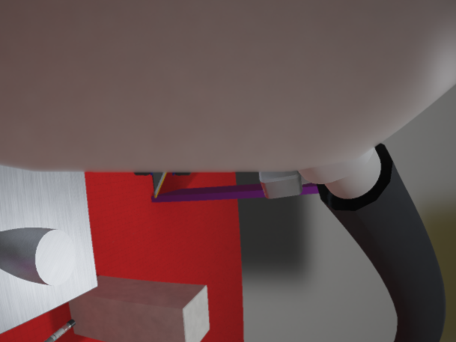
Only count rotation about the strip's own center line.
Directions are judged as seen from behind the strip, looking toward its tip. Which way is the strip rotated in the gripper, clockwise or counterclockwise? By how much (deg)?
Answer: Clockwise, 22.0°
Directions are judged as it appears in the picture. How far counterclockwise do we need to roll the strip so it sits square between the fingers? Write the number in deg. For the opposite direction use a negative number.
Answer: 22.0
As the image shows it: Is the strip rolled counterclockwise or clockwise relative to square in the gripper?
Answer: Clockwise
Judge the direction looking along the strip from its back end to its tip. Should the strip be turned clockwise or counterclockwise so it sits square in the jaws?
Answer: Counterclockwise
